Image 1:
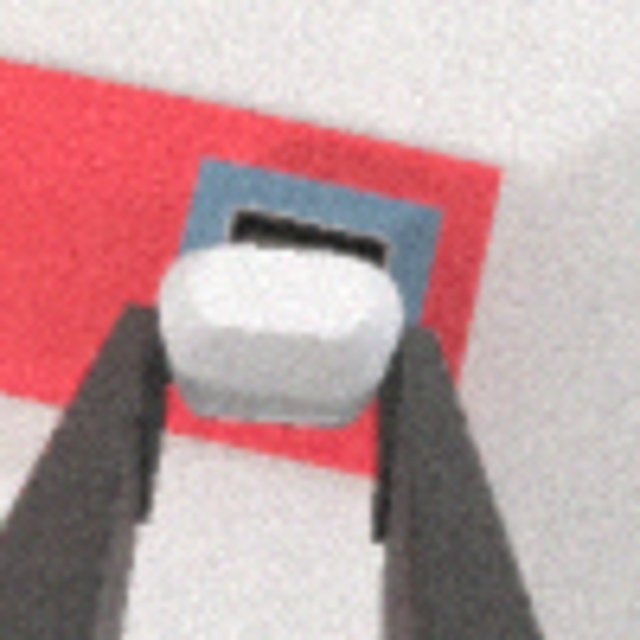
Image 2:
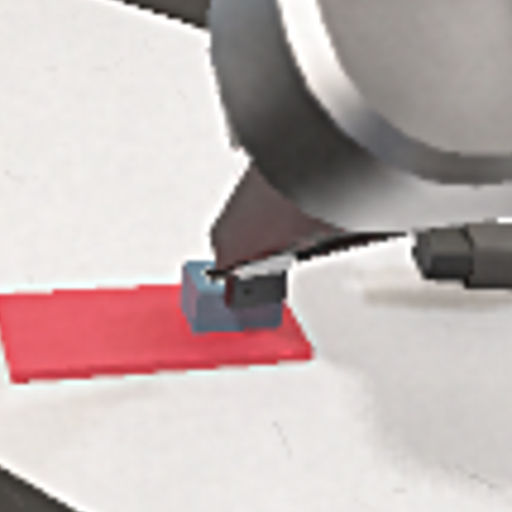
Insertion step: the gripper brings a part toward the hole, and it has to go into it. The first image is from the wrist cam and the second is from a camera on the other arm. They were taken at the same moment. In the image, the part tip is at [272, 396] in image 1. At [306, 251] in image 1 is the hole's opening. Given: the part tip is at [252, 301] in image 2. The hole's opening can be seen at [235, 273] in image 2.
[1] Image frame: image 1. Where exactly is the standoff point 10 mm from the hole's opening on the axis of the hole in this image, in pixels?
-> [309, 226]

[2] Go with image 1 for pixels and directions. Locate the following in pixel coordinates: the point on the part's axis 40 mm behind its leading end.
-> [280, 309]

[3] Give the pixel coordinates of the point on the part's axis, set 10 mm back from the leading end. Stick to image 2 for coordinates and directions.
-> [258, 268]

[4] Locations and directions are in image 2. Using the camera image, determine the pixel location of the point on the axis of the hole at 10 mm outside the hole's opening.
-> [240, 241]

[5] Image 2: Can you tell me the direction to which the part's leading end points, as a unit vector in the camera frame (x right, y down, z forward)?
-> [-0.11, 0.83, 0.54]

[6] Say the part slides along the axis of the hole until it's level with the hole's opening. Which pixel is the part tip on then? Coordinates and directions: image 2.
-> [252, 305]

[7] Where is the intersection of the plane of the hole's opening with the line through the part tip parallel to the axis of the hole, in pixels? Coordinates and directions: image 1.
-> [272, 398]

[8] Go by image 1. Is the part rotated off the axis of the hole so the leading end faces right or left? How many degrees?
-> 0°

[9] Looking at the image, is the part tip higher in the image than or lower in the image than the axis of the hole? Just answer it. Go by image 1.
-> Lower

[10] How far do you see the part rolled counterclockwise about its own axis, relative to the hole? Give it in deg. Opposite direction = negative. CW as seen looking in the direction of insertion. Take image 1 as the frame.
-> 8

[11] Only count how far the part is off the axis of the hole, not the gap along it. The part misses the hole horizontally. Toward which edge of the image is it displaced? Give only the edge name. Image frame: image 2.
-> right
